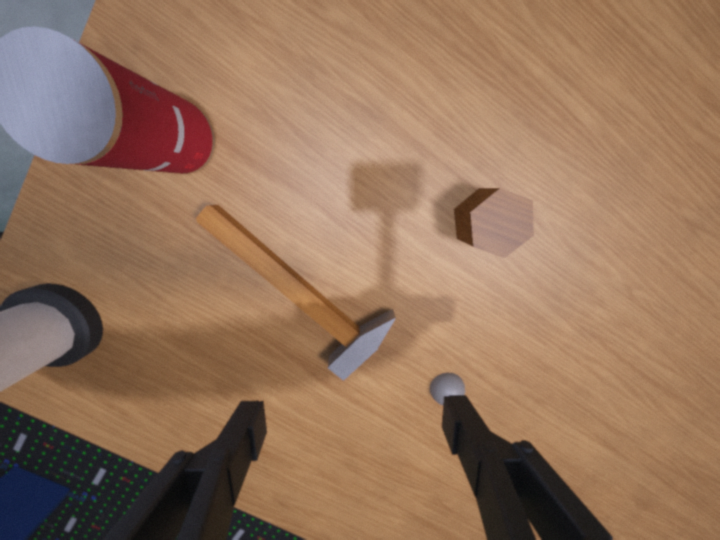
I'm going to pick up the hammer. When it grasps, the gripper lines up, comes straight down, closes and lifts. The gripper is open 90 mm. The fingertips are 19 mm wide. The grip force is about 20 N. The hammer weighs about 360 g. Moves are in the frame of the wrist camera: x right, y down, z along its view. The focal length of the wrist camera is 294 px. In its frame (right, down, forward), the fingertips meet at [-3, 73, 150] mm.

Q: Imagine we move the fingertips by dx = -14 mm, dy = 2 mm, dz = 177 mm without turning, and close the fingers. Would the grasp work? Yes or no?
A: Yes
